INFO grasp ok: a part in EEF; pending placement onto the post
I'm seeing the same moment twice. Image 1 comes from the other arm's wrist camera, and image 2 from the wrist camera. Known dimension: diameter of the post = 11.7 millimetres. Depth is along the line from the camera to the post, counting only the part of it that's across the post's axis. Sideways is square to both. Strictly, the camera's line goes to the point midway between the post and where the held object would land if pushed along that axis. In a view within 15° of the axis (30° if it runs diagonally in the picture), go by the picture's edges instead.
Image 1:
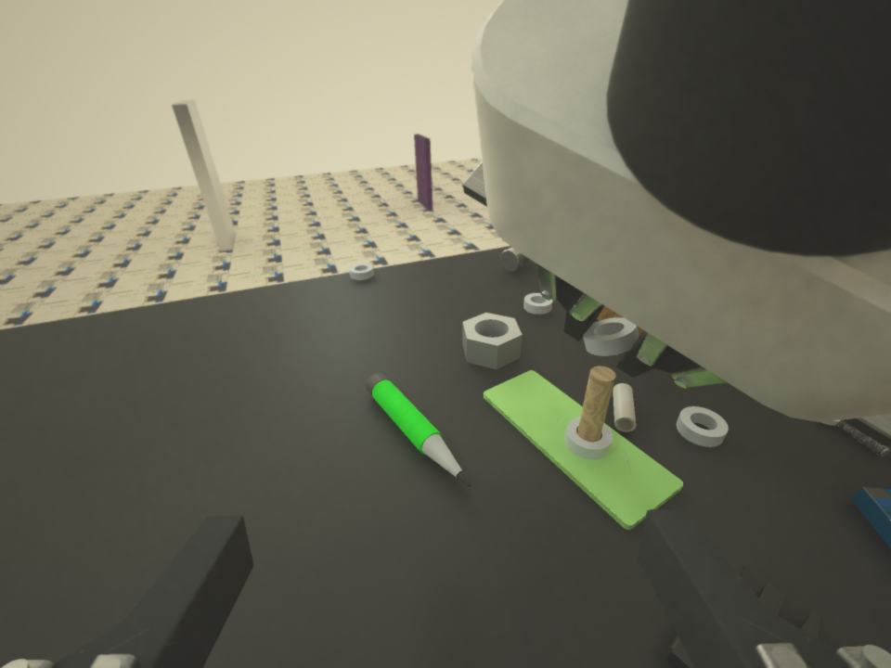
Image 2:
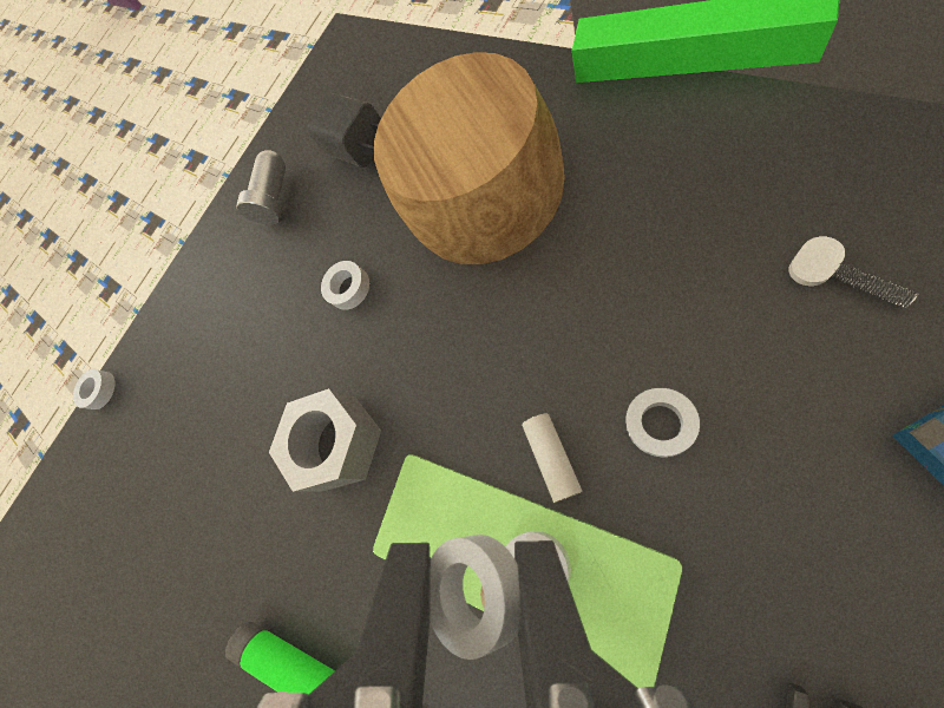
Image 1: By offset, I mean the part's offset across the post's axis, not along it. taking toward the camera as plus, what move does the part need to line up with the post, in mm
+4 mm

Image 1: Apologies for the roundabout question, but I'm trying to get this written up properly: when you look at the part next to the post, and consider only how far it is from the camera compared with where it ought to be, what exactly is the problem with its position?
It's too far from the camera

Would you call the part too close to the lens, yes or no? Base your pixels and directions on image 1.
No

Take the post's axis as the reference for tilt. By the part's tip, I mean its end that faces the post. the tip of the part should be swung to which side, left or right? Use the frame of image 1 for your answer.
left

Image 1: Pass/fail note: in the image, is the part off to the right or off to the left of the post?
Off to the right

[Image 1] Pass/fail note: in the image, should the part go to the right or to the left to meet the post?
To the left

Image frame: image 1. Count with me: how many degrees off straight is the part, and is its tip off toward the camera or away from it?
3 degrees, toward the camera.
